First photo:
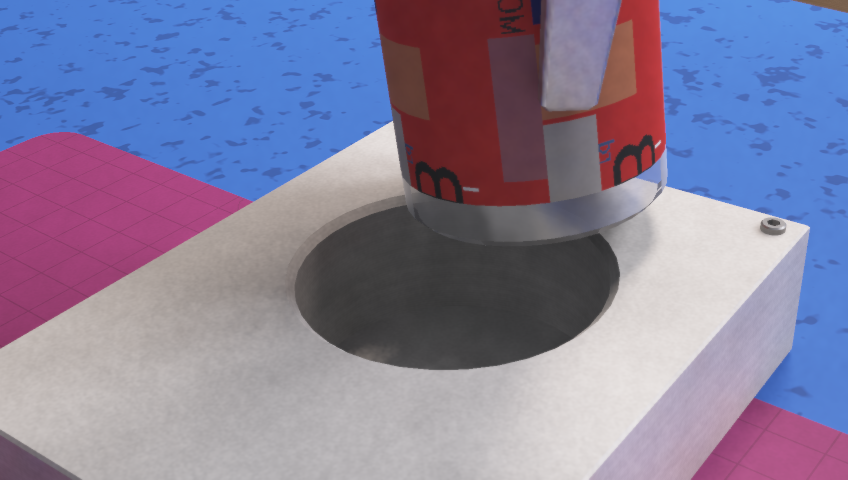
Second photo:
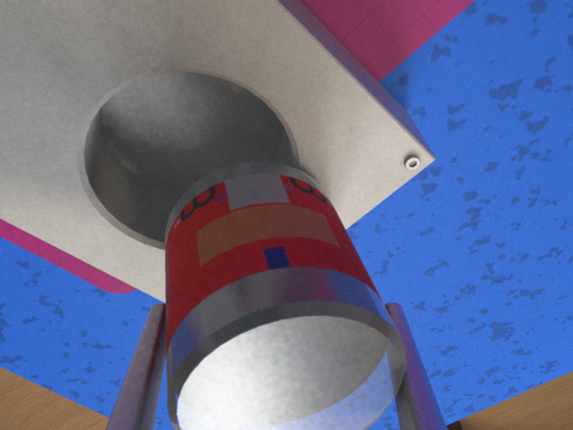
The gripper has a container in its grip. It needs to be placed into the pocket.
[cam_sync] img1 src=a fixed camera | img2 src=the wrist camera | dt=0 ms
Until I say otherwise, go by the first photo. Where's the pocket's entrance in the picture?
(451, 268)

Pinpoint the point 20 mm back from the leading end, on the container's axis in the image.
(526, 99)

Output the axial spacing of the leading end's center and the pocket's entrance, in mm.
5.4

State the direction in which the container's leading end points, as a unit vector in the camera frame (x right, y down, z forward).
[0.13, 0.90, 0.42]

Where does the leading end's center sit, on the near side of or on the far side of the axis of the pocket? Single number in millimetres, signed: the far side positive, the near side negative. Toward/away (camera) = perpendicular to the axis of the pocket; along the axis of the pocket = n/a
19.9

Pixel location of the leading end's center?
(535, 192)

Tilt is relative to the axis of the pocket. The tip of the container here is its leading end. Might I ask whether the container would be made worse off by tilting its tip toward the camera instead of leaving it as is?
Yes

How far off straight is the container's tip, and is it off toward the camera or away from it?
5°, toward the camera

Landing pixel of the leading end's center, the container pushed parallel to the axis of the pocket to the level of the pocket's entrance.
(535, 215)

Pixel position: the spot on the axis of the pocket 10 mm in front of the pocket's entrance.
(449, 223)

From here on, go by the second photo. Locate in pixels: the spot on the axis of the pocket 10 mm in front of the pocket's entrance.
(189, 193)

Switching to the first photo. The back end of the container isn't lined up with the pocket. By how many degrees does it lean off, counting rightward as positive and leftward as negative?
-6°

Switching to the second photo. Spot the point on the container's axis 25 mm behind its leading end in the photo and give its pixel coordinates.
(265, 287)

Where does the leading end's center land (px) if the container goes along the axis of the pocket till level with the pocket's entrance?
(251, 222)

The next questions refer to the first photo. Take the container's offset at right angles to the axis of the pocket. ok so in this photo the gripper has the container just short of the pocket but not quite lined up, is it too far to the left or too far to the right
too far to the right

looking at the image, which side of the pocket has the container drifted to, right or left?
right

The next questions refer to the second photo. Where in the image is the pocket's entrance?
(191, 173)

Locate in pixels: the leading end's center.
(252, 233)
